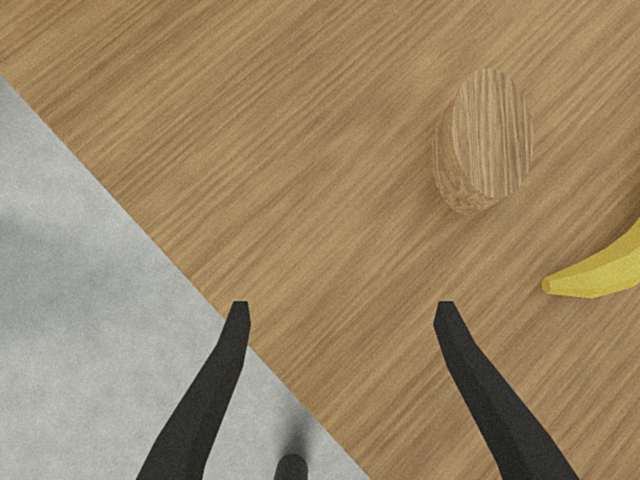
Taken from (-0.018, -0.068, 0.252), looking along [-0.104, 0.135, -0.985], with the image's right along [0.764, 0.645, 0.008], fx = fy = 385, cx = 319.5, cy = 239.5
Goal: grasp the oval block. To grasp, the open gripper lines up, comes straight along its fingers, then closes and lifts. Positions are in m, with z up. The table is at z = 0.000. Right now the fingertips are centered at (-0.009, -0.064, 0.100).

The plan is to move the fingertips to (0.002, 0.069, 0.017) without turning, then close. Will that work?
Yes.

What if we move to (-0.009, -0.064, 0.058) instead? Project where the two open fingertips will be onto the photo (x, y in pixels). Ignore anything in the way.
(264, 312) and (409, 311)

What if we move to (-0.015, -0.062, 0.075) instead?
(252, 301) and (410, 301)

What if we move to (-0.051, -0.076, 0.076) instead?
(171, 272) and (329, 272)

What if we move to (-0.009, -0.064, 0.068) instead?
(261, 312) and (414, 312)
